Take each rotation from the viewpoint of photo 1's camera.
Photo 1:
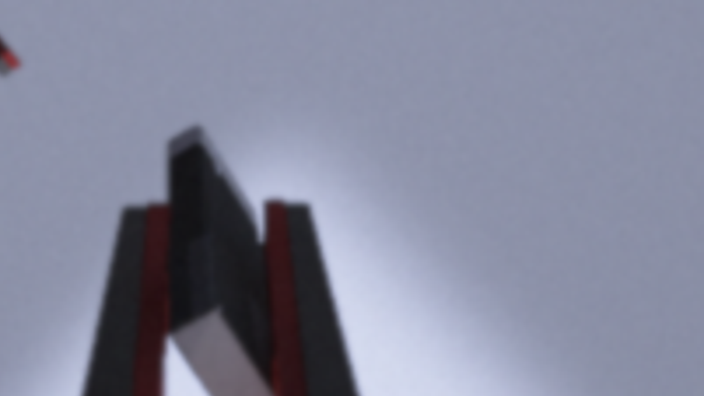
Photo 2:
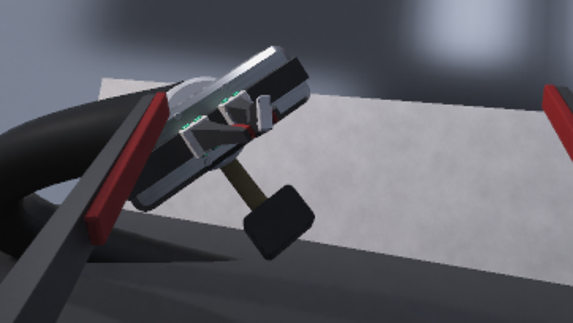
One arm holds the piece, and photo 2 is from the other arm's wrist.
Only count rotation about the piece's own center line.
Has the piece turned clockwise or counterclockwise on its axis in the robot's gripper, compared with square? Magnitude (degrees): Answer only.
29° counterclockwise
